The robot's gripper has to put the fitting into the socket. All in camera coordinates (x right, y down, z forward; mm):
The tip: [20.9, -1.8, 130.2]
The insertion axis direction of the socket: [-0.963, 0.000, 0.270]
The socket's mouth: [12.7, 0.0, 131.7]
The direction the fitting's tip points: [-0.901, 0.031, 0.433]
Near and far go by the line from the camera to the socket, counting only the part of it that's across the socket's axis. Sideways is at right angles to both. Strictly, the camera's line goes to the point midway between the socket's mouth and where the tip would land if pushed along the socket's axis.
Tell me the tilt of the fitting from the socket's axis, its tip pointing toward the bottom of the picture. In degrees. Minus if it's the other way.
2
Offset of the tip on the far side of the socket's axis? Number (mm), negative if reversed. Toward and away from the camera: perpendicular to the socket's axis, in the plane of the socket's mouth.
0.8
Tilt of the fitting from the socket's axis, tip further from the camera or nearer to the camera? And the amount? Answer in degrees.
further, 10 degrees
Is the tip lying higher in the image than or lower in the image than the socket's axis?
higher
